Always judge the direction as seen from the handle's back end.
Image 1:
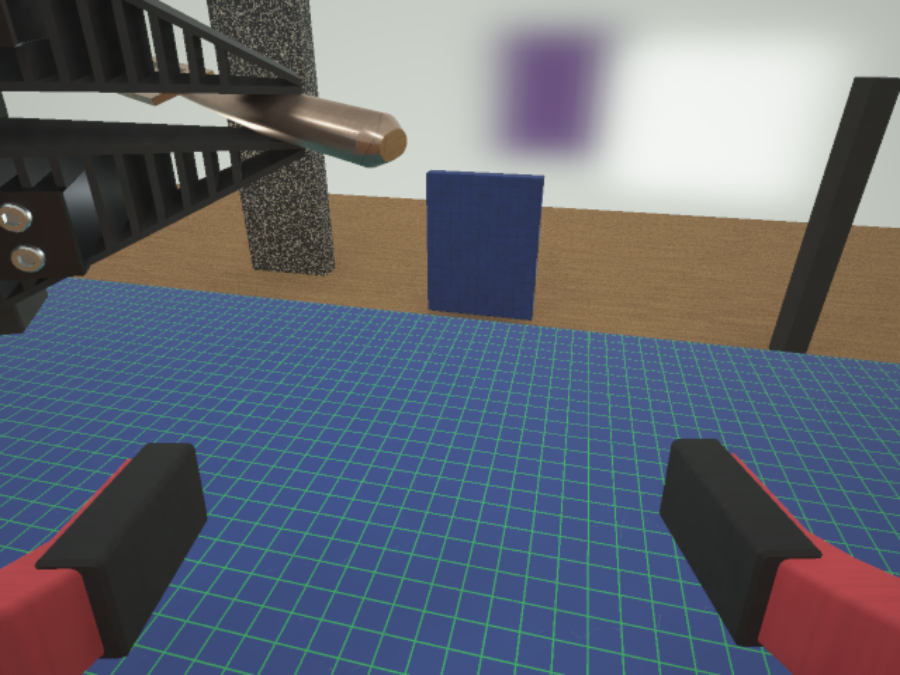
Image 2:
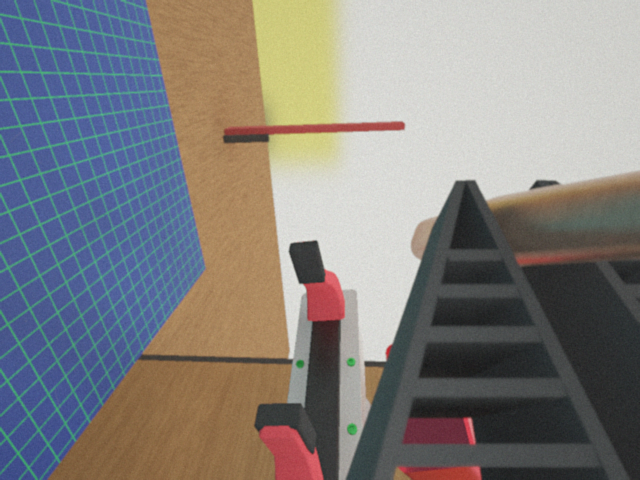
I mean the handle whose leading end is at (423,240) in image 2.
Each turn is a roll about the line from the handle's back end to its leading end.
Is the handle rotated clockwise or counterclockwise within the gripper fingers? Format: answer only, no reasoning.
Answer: Clockwise

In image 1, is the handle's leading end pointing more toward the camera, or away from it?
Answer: Toward

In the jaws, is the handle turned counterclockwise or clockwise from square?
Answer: Clockwise
